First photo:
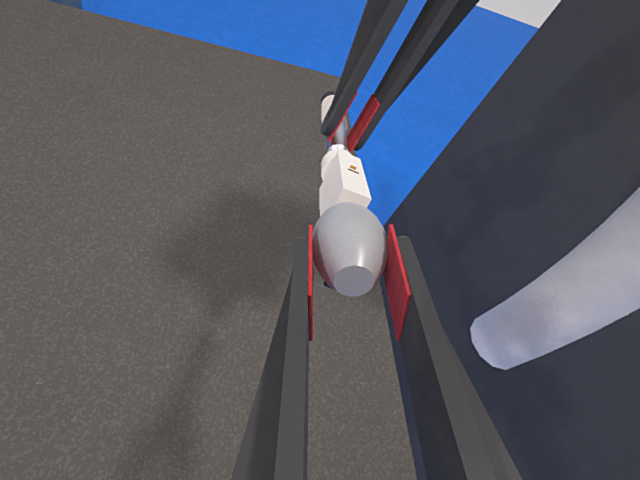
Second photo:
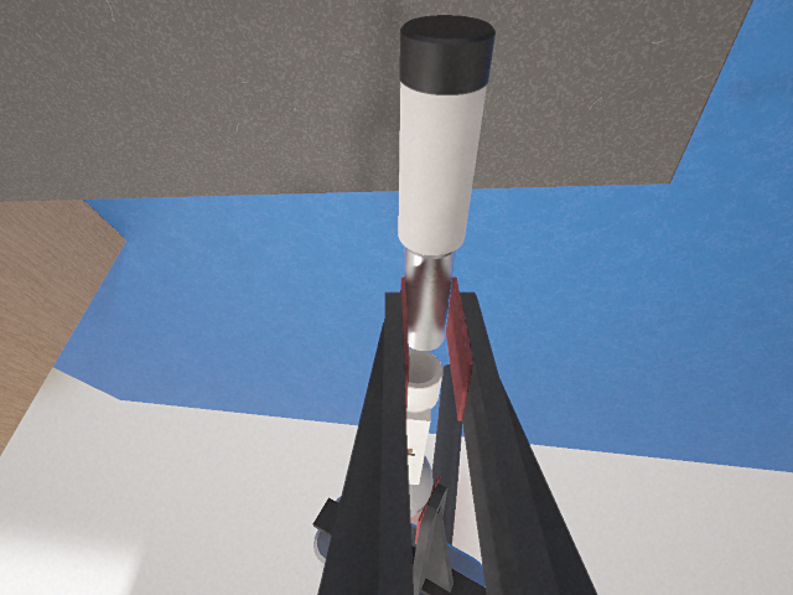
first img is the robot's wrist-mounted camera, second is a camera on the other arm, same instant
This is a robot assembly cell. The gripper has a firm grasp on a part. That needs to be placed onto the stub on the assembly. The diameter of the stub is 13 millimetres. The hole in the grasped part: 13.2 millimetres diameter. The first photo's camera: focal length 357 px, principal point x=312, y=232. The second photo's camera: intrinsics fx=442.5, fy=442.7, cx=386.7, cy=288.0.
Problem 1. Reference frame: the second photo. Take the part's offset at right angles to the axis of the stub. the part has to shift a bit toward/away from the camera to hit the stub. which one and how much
away, 2 mm
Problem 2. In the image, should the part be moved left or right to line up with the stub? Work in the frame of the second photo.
Right
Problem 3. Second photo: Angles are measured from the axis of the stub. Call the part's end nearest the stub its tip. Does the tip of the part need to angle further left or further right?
Further left
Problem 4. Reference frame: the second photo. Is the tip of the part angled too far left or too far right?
Too far right
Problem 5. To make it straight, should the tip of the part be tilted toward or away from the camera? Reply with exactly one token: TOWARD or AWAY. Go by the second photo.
TOWARD
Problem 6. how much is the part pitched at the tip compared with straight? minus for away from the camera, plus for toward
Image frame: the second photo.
-6°
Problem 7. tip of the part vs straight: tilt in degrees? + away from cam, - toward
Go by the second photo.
+6°
